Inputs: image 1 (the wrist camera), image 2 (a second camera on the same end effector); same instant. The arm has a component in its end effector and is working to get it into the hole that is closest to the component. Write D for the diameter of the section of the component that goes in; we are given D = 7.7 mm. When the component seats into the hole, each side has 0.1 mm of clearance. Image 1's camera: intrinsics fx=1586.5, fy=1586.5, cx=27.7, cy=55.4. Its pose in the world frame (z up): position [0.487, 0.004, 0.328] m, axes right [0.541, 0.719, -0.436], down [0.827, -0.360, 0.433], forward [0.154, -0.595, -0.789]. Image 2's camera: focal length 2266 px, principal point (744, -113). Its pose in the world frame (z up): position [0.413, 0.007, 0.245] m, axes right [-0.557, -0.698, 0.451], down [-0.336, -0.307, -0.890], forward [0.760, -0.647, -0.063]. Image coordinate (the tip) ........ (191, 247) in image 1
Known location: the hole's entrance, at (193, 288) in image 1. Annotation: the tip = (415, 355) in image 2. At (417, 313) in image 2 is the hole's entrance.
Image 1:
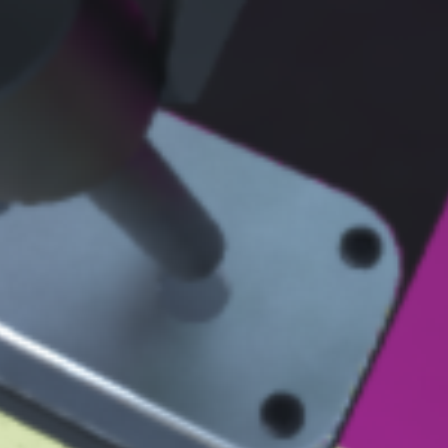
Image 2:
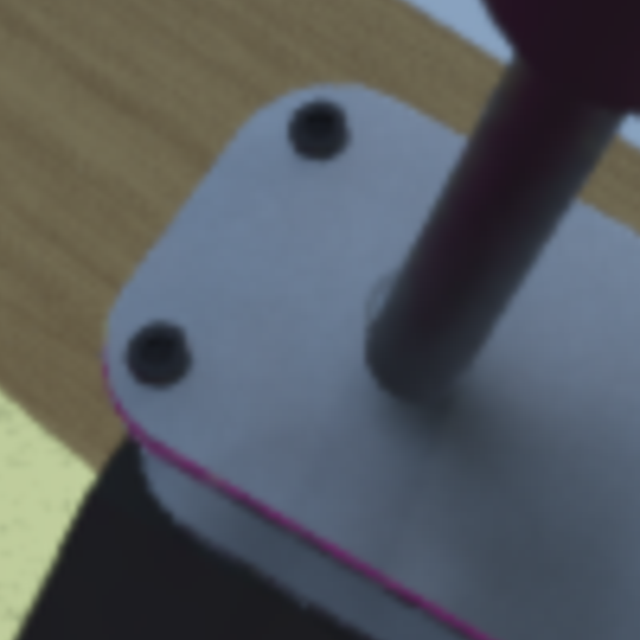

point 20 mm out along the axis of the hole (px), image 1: (198, 223)
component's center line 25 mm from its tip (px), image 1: (134, 186)
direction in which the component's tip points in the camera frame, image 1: [0.31, 0.34, 0.89]
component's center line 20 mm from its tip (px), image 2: (483, 236)
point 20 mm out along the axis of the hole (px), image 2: (410, 211)
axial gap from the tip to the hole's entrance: 2 mm
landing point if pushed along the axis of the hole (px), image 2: (415, 364)
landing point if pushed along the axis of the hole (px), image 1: (191, 254)
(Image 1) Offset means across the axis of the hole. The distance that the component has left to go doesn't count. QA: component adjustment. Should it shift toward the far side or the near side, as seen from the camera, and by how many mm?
Near side, 4 mm
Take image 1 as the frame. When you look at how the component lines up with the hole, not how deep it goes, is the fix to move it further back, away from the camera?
No
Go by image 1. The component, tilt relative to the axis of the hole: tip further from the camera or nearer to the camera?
further
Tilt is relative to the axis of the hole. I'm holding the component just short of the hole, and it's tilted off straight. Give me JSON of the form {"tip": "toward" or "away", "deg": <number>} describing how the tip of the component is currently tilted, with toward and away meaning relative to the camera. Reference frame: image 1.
{"tip": "away", "deg": 7}
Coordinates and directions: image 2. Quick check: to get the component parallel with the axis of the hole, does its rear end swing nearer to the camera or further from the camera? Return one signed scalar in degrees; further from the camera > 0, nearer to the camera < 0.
-3
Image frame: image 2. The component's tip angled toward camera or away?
toward
